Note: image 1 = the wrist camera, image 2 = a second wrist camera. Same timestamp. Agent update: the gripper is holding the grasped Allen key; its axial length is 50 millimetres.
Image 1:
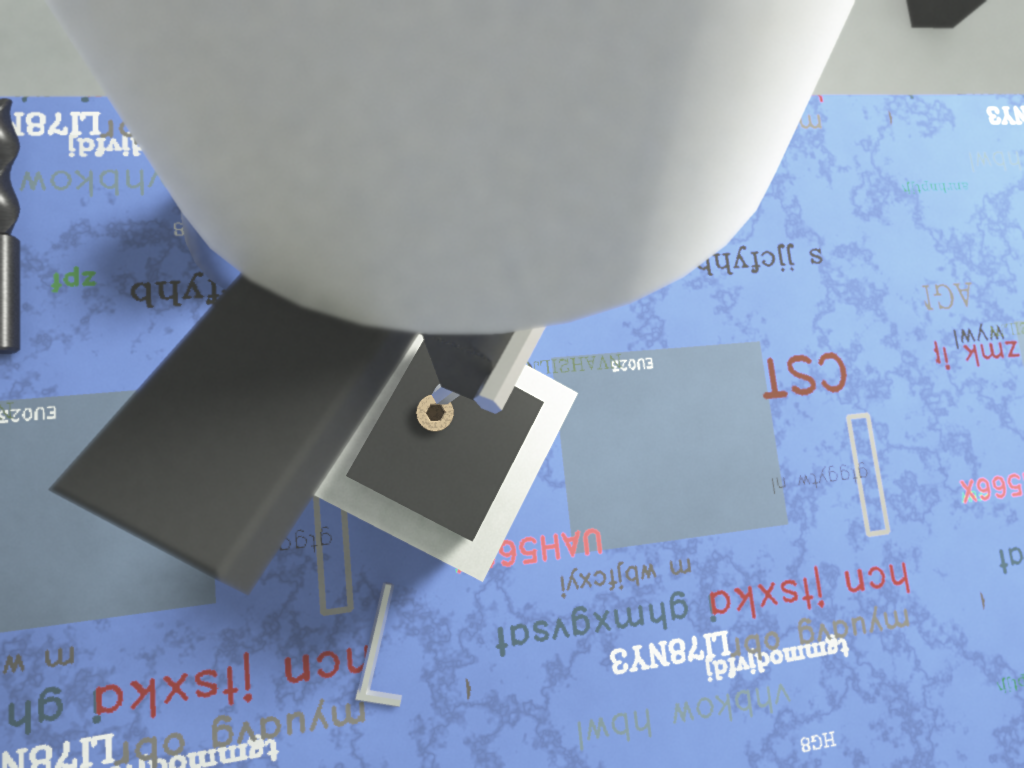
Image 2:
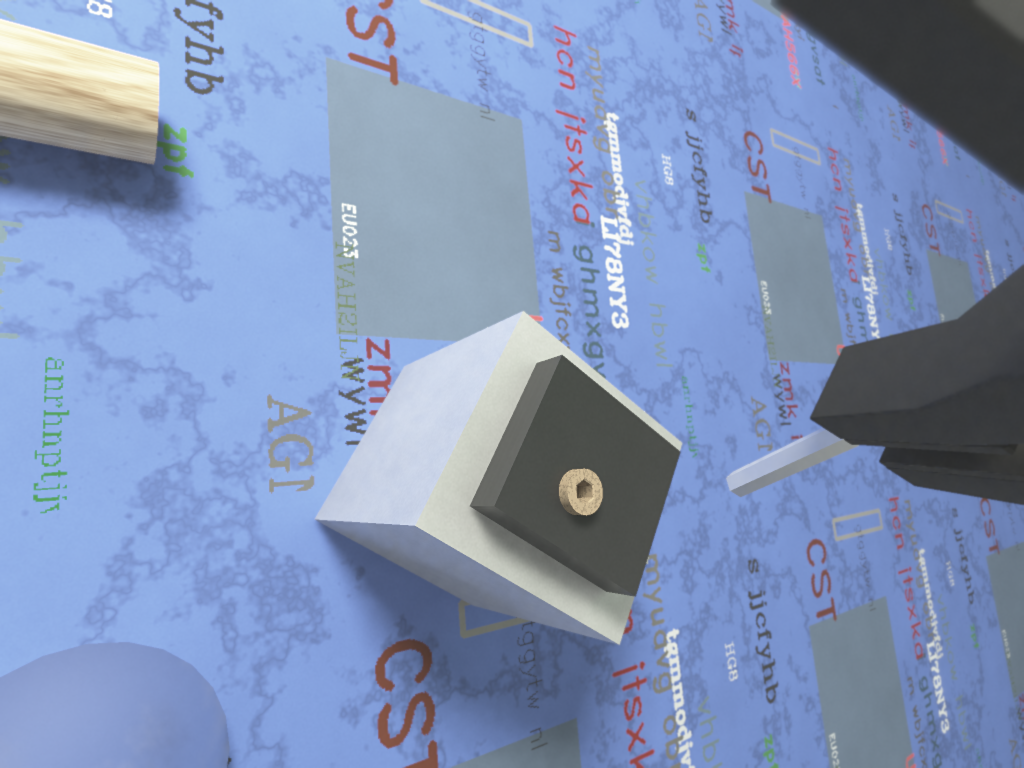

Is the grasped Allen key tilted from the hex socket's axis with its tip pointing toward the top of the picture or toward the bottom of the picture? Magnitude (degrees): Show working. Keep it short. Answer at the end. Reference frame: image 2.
Tip at (735, 484)
20 mm back along its center line: (819, 446)
If it were straight, that would be at (839, 481)
The difference has a component of 36.0 px toward the top of the picture
At about 6.17 px/mm, that's 36.0 / 6.17 = 5.8 mm
Its tail end leans asin(5.8 / 20) = 17° that way, so its tip points toward the bottom of the picture
Answer: 17° down
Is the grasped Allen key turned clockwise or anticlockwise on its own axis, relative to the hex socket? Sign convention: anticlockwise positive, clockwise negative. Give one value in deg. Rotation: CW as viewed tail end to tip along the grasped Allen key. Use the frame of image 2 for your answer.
-3
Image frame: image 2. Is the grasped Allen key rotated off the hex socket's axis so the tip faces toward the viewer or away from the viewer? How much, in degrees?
8° away
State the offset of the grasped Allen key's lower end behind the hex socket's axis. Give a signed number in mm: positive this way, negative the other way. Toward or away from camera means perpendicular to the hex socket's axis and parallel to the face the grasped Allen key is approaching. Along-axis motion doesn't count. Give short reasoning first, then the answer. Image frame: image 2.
Tip at (735, 484), hex socket at (585, 491)
Gap along the axis ≈ 44.5 mm
Pushed straight in, it lands at (584, 490)
Its miss has a component of 1.1 px toward the viewer
Scale that way ≈ 3.04 px/mm
Offset = 1.1 / 3.04 = 0.4 mm
Answer: -0.4
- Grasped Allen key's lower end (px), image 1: (441, 395)
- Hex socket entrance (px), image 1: (435, 412)
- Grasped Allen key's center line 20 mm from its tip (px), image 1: (471, 372)
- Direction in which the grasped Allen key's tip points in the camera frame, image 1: [-0.43, 0.27, 0.86]
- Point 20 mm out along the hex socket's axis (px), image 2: (643, 490)
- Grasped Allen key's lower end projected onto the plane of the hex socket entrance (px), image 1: (436, 411)
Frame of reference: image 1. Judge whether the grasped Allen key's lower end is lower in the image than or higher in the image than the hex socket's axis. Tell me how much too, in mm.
0.4 mm higher
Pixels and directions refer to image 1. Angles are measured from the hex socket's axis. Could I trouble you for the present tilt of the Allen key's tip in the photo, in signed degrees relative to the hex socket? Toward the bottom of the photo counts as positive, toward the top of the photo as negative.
+9°
